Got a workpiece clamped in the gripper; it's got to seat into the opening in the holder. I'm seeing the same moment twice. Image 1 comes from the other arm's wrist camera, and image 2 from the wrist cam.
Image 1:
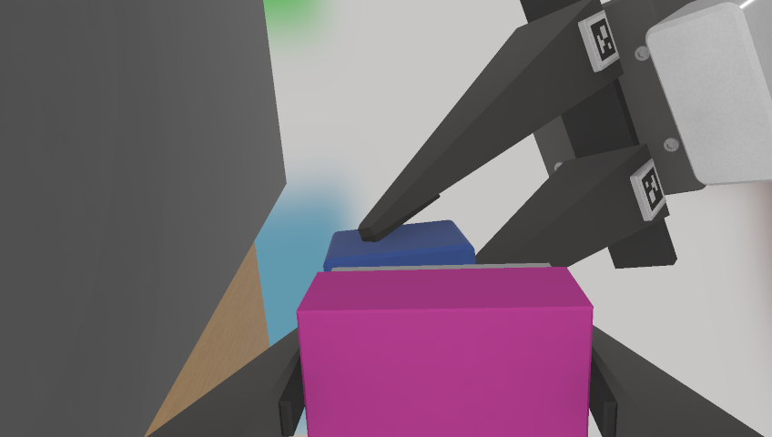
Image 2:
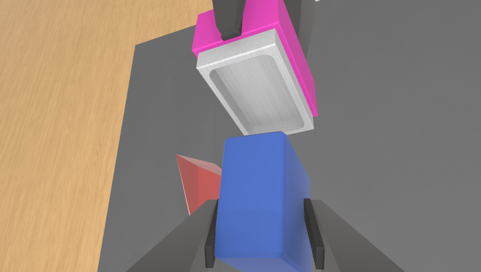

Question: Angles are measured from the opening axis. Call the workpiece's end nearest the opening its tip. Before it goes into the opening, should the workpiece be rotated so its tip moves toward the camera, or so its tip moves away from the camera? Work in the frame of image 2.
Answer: It should be rotated so its tip moves away from the camera.
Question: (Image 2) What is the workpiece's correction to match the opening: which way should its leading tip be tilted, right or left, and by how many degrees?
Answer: Left, 2 degrees
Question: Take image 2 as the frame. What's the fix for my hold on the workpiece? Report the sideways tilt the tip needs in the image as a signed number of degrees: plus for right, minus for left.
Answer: -2°
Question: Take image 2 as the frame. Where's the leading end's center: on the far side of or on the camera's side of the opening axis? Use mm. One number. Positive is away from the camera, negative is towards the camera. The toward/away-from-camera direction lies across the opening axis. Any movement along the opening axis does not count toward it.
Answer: +7
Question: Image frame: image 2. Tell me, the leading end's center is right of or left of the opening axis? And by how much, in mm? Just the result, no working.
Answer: Right, 3 mm
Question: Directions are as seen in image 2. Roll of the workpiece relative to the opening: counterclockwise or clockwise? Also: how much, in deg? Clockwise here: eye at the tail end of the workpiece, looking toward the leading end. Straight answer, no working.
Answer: Clockwise, 3 degrees
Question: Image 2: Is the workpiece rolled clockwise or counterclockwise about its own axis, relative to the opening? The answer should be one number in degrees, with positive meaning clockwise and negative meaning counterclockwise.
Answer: +3
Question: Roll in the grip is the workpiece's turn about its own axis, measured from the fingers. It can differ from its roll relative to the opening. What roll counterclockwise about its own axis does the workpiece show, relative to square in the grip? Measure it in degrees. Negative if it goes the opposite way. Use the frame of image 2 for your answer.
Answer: +18
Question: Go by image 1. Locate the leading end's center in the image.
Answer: (402, 290)
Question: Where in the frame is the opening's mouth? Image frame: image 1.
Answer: (440, 324)
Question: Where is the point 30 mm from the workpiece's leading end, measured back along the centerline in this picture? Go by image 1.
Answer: (396, 257)
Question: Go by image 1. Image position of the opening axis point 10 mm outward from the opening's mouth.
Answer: (439, 303)
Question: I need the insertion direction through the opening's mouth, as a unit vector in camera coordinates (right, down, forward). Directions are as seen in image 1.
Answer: [-0.07, 0.25, -0.97]
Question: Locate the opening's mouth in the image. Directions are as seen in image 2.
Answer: (260, 102)
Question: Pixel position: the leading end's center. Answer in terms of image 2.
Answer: (270, 159)
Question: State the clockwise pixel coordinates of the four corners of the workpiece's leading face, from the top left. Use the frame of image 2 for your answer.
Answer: (227, 137), (282, 130), (307, 177), (262, 180)
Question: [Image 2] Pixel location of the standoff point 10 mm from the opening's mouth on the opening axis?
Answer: (260, 127)
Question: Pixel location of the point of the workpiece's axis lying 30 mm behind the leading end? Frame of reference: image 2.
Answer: (267, 265)
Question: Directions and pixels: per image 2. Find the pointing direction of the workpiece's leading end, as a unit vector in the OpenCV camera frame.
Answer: [0.07, -0.87, 0.49]
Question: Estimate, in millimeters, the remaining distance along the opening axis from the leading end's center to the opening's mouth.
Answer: 16 mm
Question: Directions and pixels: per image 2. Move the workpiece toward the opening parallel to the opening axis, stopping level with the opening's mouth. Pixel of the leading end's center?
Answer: (270, 116)
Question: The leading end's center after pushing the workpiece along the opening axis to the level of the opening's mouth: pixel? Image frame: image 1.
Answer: (398, 322)
